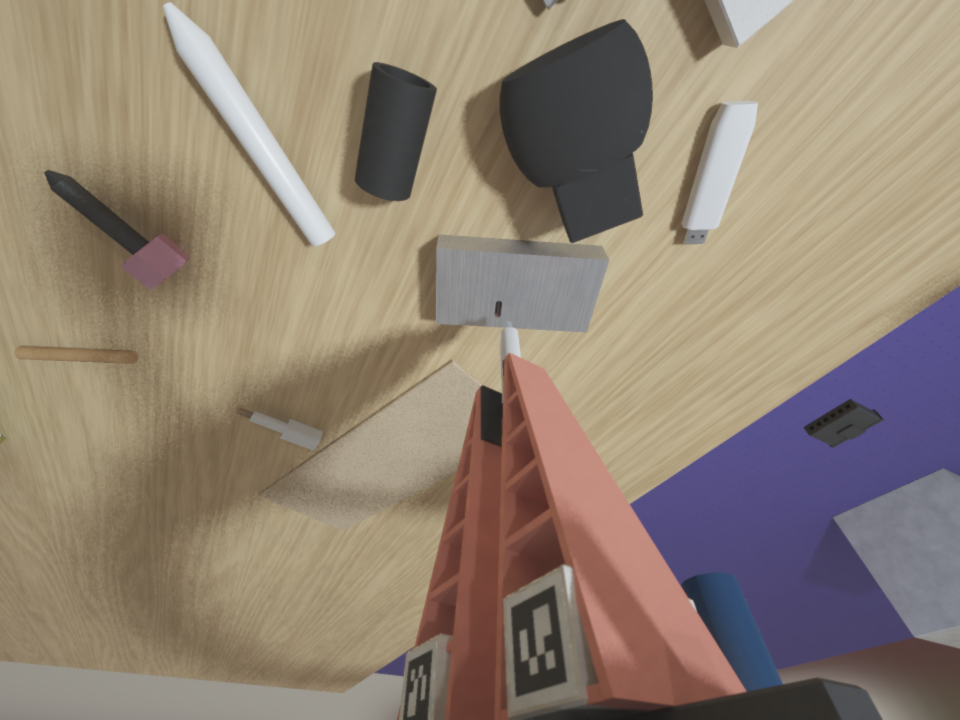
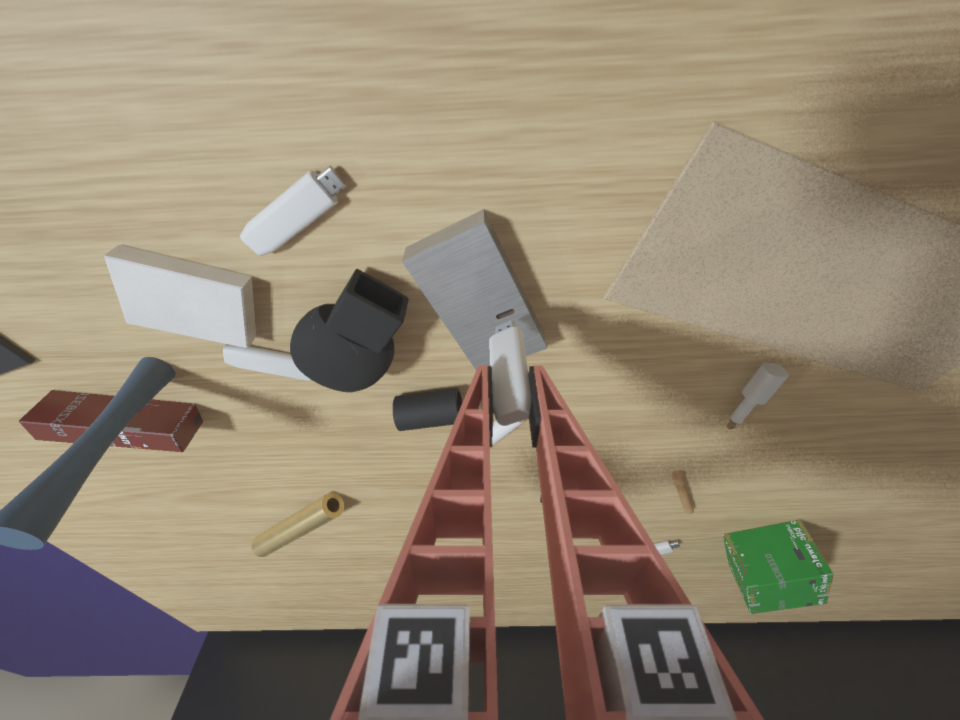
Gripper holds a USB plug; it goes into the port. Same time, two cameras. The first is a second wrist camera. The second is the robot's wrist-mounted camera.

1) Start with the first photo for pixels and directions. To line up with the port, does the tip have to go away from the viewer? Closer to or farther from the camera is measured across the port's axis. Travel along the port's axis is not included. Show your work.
The first photo: tip at (507, 329), port at (498, 309)
The second photo: tip at (505, 325), port at (505, 314)
Let g be the gap along the axis, d the offset away from the first photo's camera, and s the offset to the right in the first photo
s ≈ 3.1 mm
In the first photo it looks 8.1 mm out along the axis: 0.57 g + 0.82 d - 0.01 s = 8.1
In the second photo it looks 4.4 mm out along the axis: 0.58 g - 0.41 d - 0.71 s = 4.4
Solving: g = 12.3 mm, d = 1.3 mm
So: No
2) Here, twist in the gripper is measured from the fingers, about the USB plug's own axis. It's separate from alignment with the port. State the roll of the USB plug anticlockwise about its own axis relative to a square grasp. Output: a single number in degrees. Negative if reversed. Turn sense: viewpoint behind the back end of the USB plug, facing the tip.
+29
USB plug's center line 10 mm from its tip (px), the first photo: (508, 345)
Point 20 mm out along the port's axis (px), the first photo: (500, 339)
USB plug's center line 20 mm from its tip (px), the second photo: (507, 358)
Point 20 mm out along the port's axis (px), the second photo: (507, 344)
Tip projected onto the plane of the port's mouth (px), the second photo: (503, 307)
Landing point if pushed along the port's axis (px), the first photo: (505, 311)
